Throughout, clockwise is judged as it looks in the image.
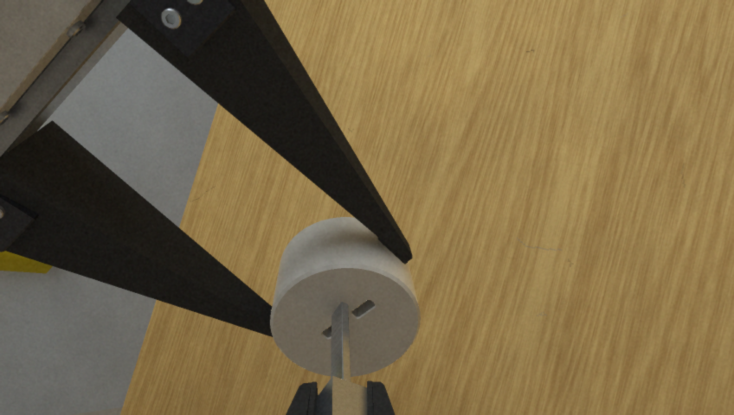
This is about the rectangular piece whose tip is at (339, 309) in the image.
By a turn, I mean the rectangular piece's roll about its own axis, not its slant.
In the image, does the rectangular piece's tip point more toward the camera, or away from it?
away
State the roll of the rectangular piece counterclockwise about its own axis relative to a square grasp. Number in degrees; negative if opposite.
-30
